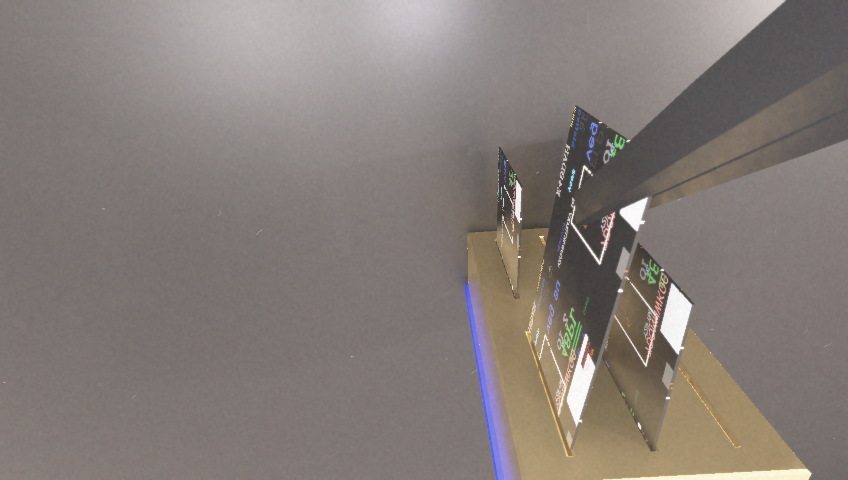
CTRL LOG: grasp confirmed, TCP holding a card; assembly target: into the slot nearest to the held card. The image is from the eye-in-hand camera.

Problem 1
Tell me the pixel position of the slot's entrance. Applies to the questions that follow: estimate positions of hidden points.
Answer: x=546, y=383
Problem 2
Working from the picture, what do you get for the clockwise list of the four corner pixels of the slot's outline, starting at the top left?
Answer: x=527, y=333, x=531, y=333, x=571, y=451, x=567, y=451
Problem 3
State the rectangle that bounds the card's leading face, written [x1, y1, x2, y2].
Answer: [529, 331, 571, 445]
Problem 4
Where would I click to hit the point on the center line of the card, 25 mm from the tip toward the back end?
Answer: x=561, y=321
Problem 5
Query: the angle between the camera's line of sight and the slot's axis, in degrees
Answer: 45
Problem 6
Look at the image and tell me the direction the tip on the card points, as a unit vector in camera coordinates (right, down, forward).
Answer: [-0.06, 0.88, 0.47]
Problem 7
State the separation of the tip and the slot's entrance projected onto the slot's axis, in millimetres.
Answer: 1.7
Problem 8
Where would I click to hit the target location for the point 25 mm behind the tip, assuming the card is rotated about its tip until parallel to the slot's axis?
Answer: x=552, y=321
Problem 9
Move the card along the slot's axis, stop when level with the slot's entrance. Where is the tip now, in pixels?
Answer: x=546, y=383
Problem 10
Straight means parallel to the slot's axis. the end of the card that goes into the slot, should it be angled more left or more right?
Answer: right
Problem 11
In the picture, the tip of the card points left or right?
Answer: left
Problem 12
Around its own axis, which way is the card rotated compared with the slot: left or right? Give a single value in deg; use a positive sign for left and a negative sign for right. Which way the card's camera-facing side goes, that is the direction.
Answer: 0
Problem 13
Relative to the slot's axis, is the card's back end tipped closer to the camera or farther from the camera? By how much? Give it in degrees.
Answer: 2 degrees farther
